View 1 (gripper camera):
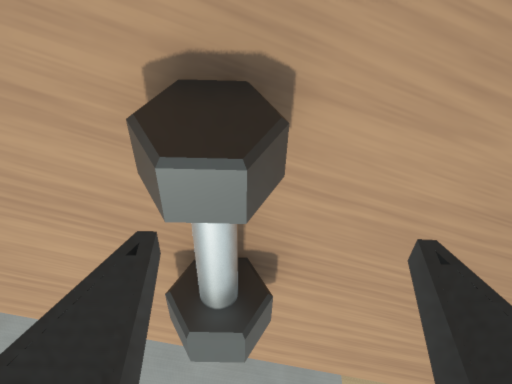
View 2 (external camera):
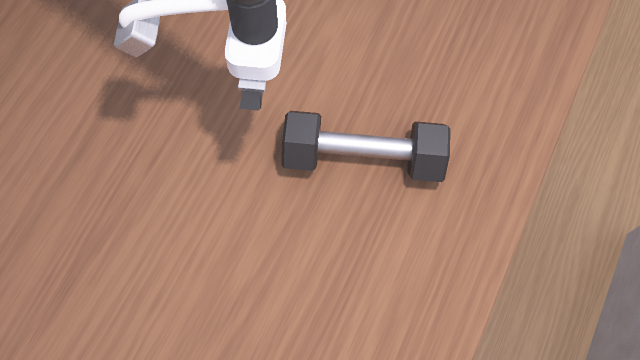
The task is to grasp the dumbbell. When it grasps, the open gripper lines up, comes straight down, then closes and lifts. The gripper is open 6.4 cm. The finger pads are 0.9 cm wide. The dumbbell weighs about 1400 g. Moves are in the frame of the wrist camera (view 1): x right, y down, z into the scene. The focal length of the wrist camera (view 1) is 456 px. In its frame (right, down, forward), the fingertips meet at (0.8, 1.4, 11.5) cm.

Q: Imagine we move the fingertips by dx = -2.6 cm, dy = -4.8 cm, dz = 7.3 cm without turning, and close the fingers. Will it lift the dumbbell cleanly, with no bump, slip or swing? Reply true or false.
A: false
